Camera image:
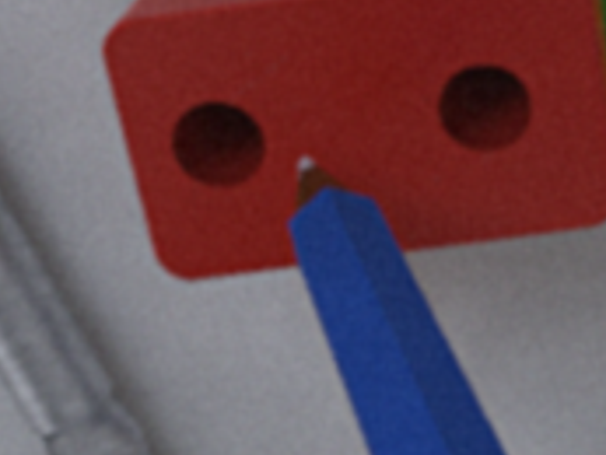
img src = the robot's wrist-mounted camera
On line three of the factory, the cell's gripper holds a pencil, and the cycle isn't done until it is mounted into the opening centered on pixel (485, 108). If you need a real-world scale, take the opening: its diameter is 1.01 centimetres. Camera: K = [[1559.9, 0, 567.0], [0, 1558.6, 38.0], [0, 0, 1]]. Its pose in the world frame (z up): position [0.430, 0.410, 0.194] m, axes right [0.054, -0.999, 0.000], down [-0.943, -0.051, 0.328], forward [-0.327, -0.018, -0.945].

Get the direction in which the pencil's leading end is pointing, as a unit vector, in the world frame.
[-0.03, 0.32, -0.95]
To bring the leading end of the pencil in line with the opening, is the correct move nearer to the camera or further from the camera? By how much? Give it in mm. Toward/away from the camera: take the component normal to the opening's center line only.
Nearer, 9.4 mm
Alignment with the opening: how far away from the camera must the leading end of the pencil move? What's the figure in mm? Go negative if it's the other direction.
-9.4
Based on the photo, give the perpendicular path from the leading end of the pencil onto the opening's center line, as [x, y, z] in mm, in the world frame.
[5.4, -18.6, 0.0]
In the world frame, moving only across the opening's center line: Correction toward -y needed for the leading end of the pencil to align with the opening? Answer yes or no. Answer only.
Yes
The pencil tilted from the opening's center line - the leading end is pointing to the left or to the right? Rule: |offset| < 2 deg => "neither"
Left
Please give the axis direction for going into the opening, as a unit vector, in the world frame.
[0.00, 0.00, -1.00]
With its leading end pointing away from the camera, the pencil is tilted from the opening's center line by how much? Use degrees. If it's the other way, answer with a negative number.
6
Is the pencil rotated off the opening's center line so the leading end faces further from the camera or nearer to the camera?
Further
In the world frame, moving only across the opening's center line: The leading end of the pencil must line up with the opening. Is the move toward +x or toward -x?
+x
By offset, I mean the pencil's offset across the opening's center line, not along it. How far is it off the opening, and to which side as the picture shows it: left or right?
16.9 mm to the left
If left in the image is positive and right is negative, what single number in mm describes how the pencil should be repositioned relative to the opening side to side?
-16.9 mm
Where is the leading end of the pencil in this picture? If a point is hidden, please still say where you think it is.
(304, 161)
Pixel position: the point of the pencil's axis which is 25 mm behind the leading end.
(350, 264)
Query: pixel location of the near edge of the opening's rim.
(497, 65)
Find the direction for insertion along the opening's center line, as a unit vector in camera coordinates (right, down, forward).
[0.00, -0.33, 0.94]
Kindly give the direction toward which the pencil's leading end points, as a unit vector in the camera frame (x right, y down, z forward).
[-0.32, -0.30, 0.90]
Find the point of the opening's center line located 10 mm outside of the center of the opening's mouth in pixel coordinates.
(480, 145)
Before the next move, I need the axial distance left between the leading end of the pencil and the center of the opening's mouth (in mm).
4.1 mm
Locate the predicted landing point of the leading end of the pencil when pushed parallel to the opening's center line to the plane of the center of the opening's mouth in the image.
(311, 146)
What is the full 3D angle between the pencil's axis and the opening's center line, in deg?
18 deg
